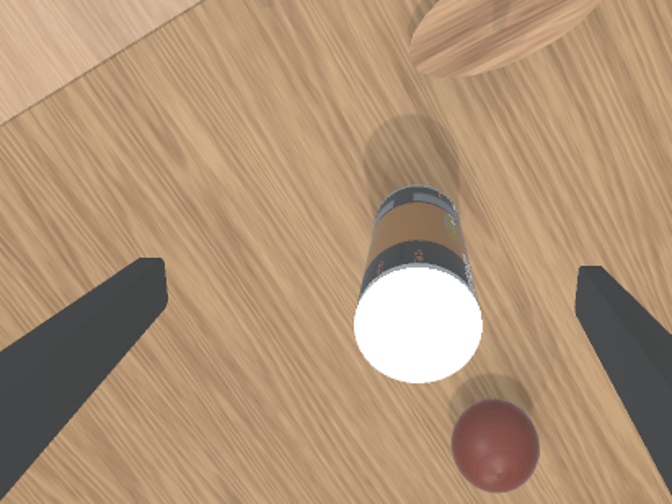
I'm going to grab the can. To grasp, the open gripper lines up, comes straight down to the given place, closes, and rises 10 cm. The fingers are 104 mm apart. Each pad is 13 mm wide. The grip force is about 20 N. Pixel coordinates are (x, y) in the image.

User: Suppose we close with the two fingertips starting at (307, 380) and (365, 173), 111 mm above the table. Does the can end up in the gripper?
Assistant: No.
